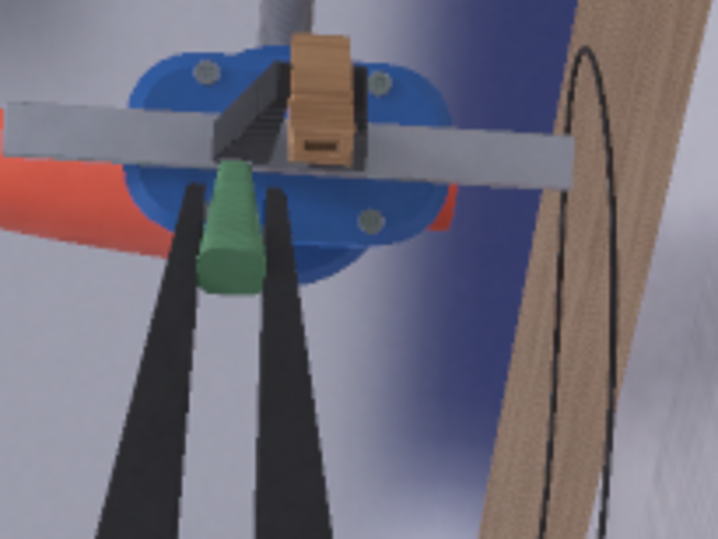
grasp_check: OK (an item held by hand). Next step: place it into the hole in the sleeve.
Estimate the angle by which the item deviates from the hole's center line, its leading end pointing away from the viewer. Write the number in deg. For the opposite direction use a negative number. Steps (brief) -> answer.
Leading end at [235, 152]
30 mm back along its center line: [231, 259]
If it were straight, that would be at [226, 301]
The difference has a component of 39.3 px toward the viewer
At about 7.77 px/mm, that's 39.3 / 7.77 = 5.1 mm
Its back end leans asin(5.1 / 30) = 10° that way, so its leading end points away from the viewer
Answer: 10
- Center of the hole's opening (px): [321, 147]
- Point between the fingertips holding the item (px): [235, 202]
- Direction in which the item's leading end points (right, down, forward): [-0.02, -0.43, 0.90]
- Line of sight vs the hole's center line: 31°
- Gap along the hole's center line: 2.7 mm
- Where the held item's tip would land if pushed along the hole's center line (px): [236, 141]
